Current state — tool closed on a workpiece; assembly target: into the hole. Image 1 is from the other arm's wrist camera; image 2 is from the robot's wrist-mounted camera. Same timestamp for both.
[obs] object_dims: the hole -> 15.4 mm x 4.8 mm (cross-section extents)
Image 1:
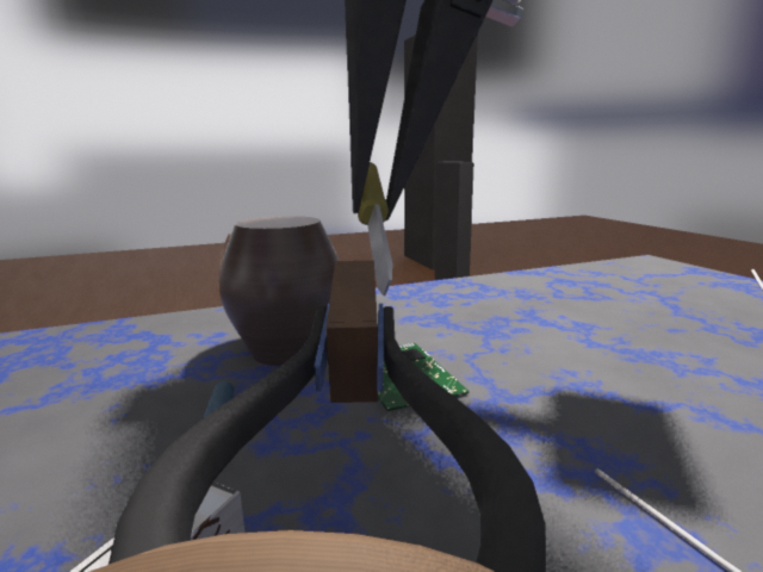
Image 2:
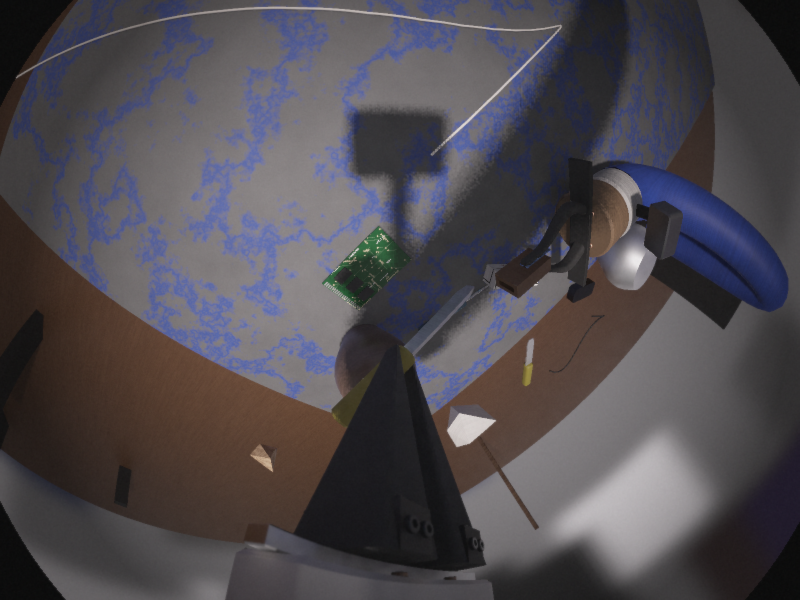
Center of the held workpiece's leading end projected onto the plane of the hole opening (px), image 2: (494, 268)
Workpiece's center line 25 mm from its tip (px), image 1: (381, 255)
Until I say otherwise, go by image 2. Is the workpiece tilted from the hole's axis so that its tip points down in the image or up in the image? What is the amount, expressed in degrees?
9° up
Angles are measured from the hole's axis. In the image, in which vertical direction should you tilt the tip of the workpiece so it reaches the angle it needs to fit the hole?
Down
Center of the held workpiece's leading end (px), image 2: (470, 286)
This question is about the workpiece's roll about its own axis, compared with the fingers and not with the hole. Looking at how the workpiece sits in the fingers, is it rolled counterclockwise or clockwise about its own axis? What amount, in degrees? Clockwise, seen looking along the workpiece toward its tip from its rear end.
0°
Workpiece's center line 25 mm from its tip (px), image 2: (448, 310)
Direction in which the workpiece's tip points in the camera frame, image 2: [0.69, -0.67, 0.27]
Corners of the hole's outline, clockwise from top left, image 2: (498, 279), (513, 288), (514, 292), (499, 284)
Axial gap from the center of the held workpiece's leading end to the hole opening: 24 mm
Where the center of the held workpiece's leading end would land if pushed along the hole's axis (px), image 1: (390, 318)
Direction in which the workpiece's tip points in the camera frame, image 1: [0.10, 0.57, -0.82]
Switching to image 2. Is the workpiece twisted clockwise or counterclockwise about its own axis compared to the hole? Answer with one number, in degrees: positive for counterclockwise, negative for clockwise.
17
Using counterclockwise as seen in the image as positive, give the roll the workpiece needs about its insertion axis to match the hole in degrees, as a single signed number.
-17
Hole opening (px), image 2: (506, 286)
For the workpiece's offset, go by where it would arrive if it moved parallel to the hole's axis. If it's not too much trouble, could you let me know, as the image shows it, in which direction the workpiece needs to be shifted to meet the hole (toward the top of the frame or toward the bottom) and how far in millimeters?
Toward the bottom of the frame, 16 mm
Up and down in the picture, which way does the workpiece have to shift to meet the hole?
Down
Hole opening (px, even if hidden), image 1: (355, 292)
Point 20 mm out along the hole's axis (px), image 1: (356, 268)
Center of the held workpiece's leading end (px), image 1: (387, 288)
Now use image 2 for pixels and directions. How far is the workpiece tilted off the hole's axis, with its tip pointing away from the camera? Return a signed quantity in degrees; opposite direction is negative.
3
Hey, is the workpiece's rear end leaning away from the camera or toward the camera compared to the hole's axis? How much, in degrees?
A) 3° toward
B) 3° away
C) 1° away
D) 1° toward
A
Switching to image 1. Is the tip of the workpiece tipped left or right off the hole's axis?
Right
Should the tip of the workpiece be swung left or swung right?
It should be swung left.
